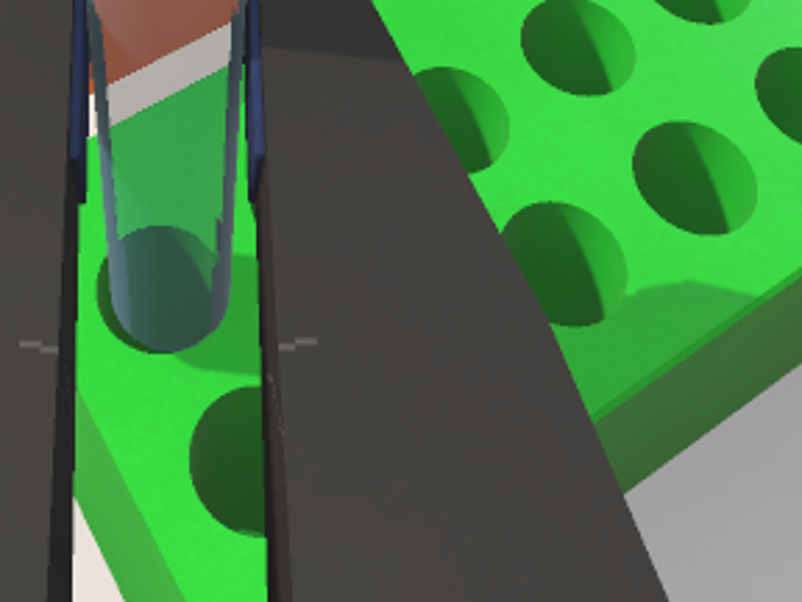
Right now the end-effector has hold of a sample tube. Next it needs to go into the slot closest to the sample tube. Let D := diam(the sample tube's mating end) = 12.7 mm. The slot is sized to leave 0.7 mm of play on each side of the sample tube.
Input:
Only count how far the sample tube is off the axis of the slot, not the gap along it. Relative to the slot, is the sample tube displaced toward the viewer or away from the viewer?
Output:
Toward the viewer
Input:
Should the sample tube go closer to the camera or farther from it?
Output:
Farther
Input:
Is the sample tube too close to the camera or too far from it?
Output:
Too close
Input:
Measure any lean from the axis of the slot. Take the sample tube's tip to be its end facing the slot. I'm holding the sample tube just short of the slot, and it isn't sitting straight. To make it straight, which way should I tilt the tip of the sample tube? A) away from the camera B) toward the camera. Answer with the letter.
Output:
B
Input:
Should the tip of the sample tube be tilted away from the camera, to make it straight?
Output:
No
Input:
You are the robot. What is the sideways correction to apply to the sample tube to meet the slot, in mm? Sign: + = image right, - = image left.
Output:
-1.1 mm
